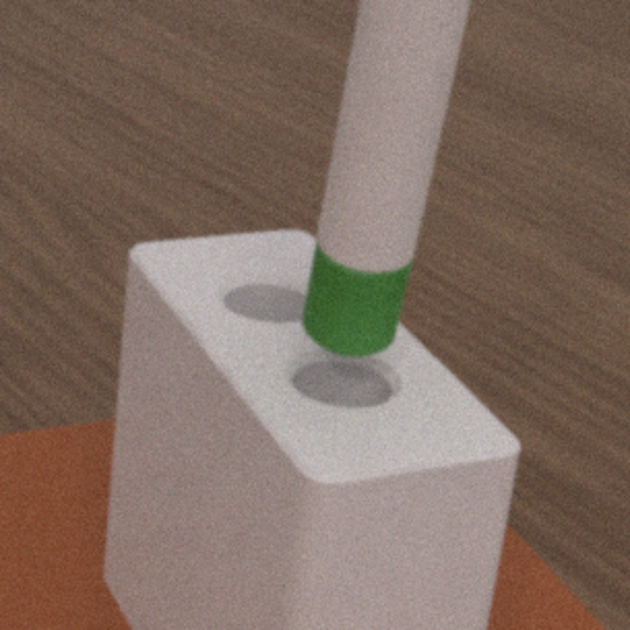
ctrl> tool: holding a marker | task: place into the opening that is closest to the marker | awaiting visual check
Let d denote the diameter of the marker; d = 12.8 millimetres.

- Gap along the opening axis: 7 mm
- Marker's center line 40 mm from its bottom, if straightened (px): (385, 51)
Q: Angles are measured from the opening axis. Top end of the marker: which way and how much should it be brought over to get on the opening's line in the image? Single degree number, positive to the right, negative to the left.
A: -3°
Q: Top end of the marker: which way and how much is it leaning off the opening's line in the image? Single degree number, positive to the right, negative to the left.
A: 3°
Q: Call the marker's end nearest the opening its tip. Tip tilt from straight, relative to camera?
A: 8° away from the camera.
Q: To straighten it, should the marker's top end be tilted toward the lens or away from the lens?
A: Away from the lens, 8 degrees.
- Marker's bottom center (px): (347, 332)
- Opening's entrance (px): (343, 377)
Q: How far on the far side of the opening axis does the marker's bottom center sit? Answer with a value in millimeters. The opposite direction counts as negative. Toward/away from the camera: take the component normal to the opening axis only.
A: 0
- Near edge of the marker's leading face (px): (343, 355)
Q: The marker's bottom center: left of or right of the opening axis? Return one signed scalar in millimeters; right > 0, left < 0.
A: 0
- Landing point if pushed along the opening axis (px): (341, 378)
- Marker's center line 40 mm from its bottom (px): (400, 72)
